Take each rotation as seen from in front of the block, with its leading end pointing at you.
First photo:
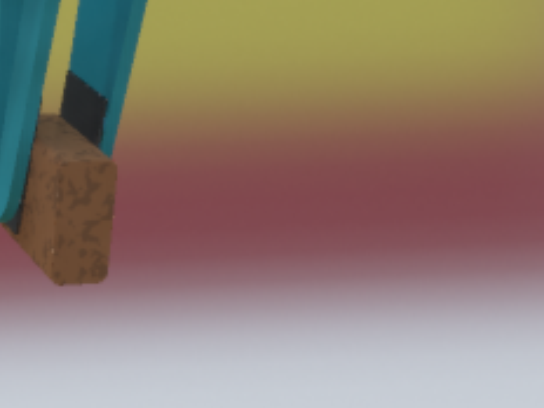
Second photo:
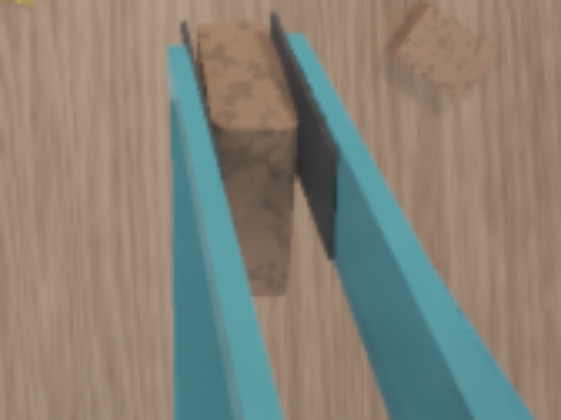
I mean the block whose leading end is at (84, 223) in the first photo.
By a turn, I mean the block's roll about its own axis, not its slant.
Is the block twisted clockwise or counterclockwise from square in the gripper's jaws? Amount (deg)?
Counterclockwise, 4°
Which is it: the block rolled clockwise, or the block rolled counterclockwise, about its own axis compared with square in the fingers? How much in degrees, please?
Counterclockwise, 4°
